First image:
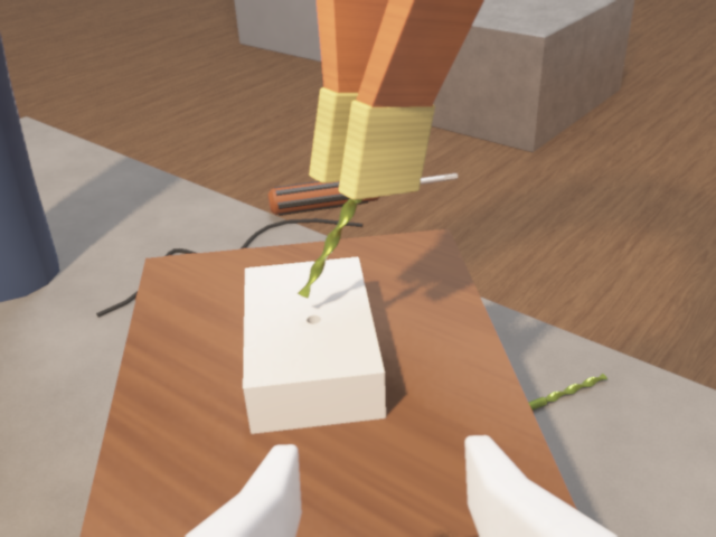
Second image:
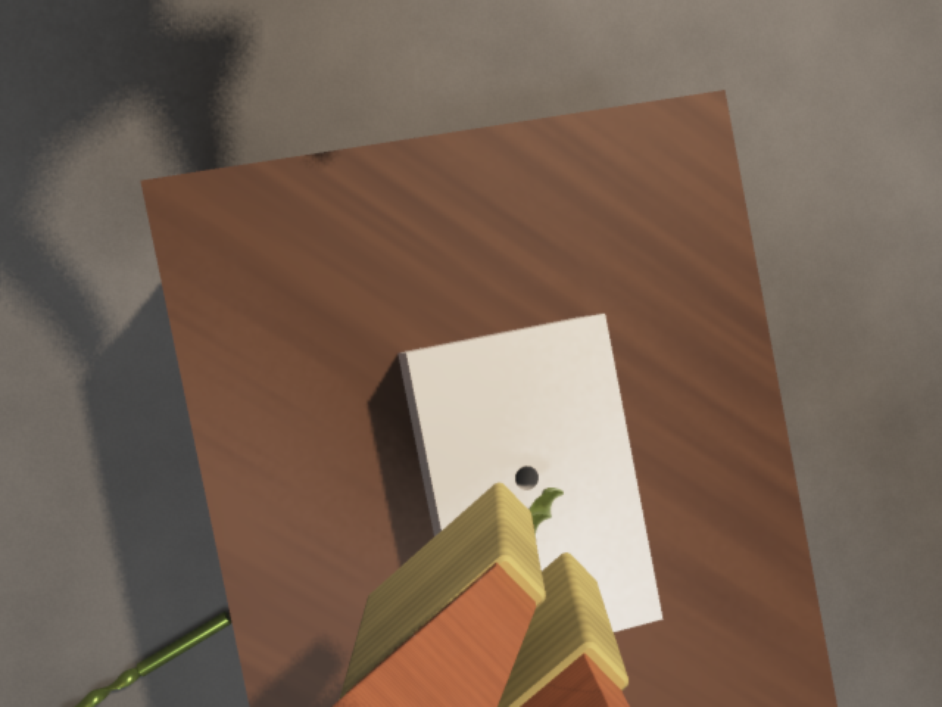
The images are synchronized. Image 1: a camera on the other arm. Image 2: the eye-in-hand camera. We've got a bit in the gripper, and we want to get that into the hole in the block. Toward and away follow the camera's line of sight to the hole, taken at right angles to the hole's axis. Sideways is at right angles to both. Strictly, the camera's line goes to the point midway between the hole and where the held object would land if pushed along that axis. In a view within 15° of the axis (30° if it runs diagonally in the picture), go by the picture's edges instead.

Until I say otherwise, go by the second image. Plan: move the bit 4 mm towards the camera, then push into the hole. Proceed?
Not yet. Swing the bit's rear end 27° up in the image and 19° away from the camera, pivoting on its leading end. Then make that move, and slide it straight in.
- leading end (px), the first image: (302, 295)
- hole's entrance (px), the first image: (313, 319)
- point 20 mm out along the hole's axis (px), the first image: (308, 268)
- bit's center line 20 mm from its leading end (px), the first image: (330, 244)
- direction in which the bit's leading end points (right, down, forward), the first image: [-0.46, 0.83, 0.31]
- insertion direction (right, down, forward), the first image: [0.04, 0.83, 0.55]
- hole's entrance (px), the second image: (526, 478)
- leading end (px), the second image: (553, 492)
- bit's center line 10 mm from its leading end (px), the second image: (540, 513)
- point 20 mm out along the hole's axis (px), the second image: (553, 494)
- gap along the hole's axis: 8 mm
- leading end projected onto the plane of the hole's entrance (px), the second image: (542, 485)
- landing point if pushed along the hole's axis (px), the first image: (304, 316)
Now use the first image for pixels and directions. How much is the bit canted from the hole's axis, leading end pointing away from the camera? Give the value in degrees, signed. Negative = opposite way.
-10
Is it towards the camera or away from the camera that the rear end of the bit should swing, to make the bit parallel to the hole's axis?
towards
